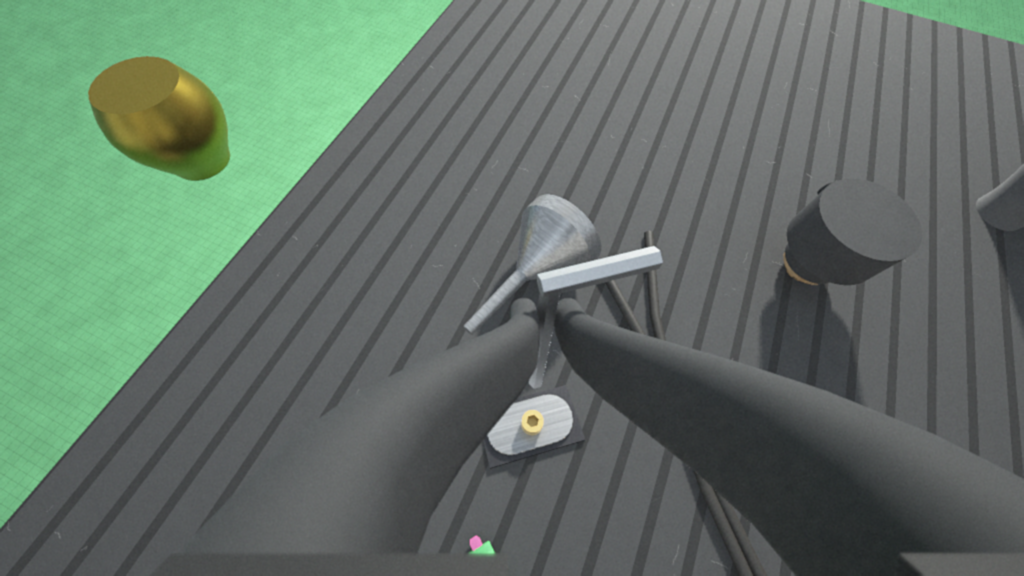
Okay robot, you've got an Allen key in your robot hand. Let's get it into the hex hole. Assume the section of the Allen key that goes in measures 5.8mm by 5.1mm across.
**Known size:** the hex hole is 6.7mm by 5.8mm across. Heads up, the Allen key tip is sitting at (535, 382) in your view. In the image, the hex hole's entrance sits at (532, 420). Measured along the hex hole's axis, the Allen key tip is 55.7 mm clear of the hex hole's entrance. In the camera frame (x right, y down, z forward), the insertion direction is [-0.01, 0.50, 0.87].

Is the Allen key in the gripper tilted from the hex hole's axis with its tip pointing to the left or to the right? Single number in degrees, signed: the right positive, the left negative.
1
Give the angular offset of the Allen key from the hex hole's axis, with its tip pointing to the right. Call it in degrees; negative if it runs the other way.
1
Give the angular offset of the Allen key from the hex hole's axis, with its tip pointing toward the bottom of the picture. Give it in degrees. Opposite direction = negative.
0
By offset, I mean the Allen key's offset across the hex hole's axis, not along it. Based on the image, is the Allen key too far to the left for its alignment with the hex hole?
Yes
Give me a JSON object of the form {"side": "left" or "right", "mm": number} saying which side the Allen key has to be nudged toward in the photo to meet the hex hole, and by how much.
{"side": "right", "mm": 2}
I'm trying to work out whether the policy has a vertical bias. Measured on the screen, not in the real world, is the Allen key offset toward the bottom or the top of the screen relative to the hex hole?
Top
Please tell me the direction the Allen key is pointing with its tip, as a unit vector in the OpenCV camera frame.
[0.00, 0.50, 0.87]
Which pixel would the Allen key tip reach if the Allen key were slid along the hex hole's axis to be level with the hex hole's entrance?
(529, 414)
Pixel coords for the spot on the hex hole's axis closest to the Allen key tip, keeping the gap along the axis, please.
(540, 389)
